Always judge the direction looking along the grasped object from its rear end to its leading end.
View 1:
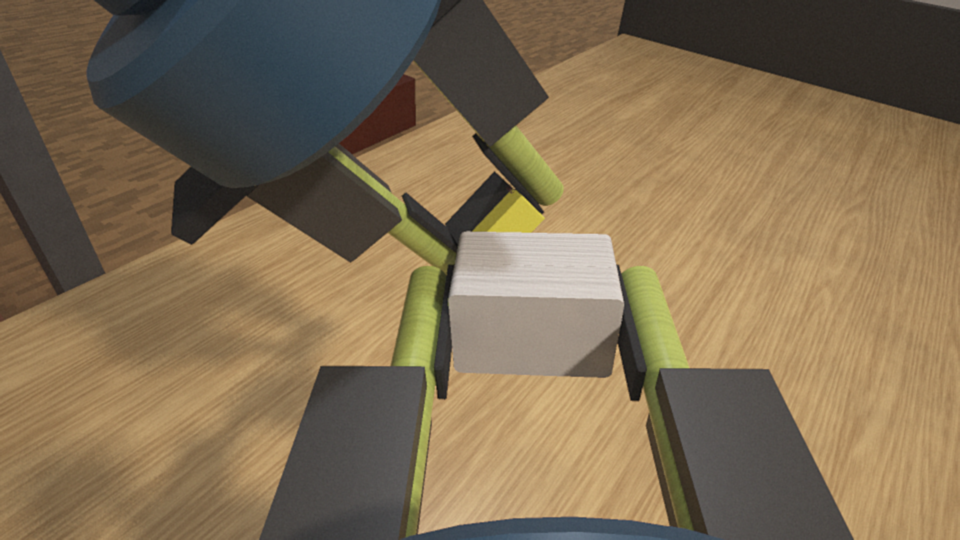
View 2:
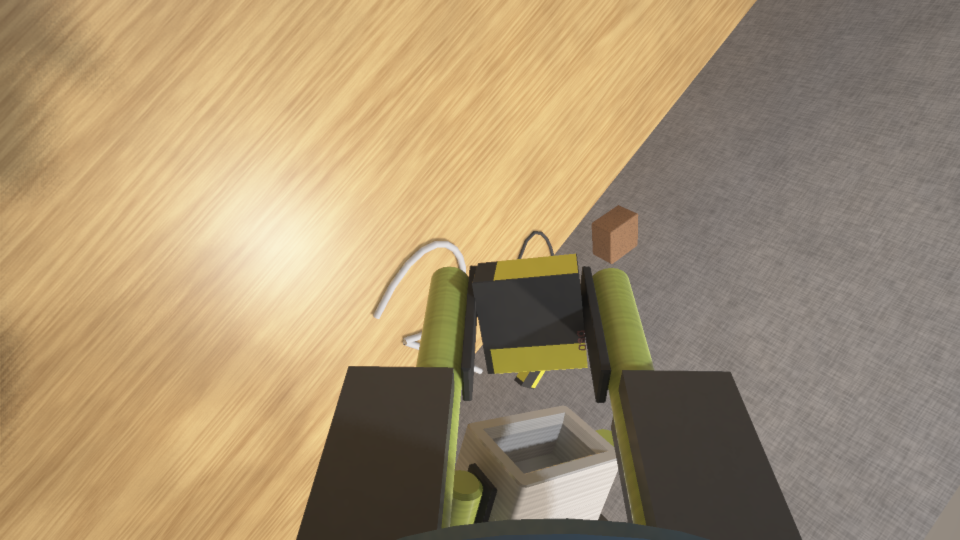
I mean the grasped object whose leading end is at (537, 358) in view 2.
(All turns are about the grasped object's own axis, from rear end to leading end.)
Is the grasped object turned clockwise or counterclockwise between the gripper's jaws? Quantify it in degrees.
4° clockwise
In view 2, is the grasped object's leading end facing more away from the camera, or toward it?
away
